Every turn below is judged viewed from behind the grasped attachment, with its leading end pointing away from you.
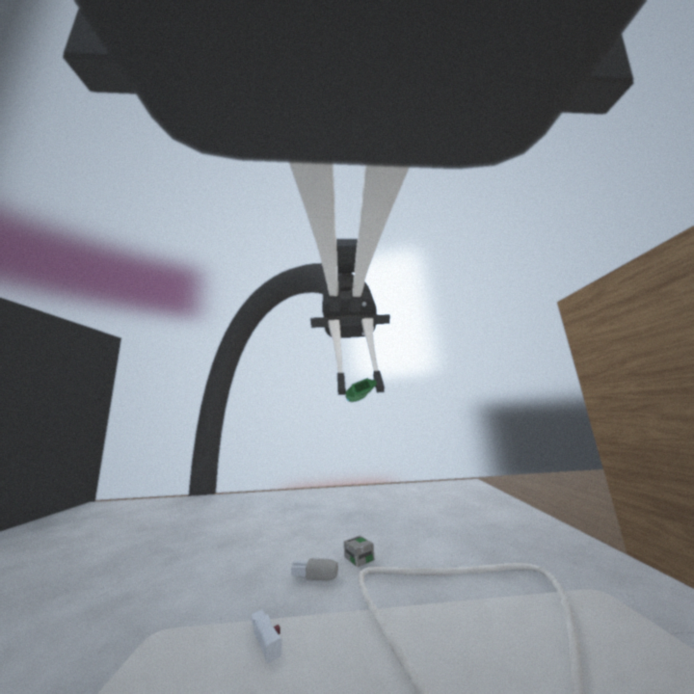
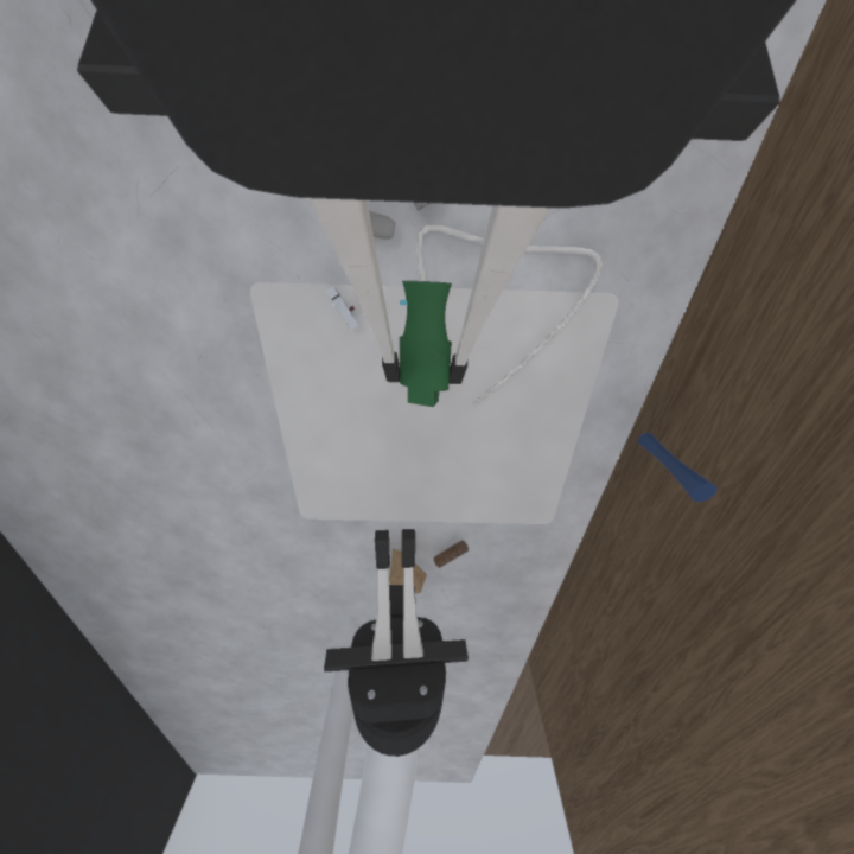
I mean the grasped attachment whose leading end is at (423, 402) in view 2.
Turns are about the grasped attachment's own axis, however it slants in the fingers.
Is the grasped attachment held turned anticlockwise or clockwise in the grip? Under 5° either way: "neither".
clockwise
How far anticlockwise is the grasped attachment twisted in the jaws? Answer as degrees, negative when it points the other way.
-19
